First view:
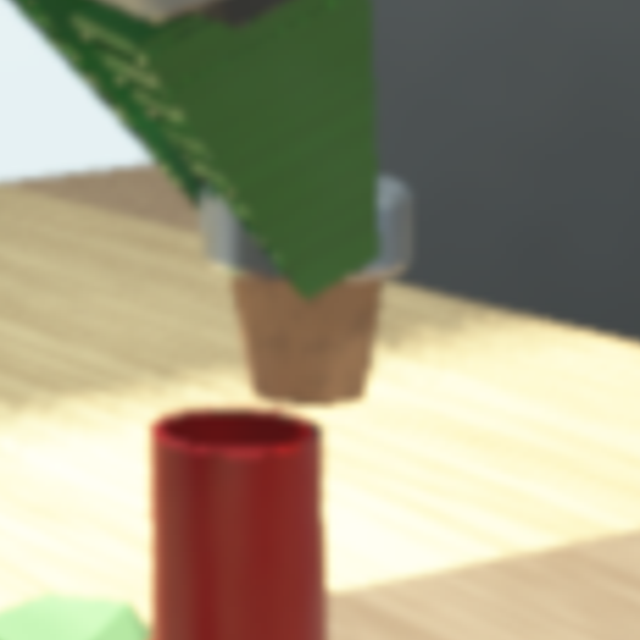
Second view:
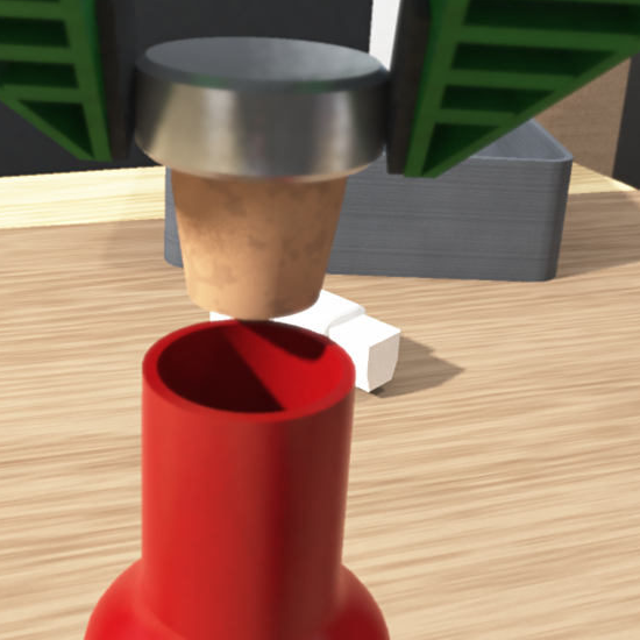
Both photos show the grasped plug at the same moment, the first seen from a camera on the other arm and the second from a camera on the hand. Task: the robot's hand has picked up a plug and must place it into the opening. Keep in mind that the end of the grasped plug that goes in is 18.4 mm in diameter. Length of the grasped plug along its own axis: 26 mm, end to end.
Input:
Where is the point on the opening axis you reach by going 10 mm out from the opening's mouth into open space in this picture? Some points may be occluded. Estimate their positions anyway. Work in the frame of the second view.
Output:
(253, 274)
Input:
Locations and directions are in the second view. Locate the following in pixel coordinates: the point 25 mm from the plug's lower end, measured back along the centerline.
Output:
(263, 65)
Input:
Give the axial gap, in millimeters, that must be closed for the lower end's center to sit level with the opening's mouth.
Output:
4.1 mm
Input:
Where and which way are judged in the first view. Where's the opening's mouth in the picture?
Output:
(236, 429)
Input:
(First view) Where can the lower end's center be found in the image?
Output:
(308, 392)
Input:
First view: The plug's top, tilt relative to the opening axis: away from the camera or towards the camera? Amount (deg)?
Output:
0°
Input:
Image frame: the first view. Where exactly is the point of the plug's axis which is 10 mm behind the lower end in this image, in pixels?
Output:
(307, 312)
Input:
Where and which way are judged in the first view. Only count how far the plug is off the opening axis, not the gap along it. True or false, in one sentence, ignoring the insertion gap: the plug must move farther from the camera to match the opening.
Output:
False, it must not move farther from the camera.
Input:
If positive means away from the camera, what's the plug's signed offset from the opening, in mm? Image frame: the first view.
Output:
+2.7 mm
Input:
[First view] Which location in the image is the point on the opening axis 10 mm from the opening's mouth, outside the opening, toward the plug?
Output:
(235, 348)
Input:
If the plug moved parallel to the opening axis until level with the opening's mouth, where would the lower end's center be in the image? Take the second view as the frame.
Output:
(252, 324)
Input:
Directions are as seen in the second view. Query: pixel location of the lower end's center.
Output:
(254, 291)
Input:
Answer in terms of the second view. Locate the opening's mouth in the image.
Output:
(249, 364)
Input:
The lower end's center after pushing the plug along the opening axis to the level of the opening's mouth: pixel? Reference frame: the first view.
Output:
(308, 424)
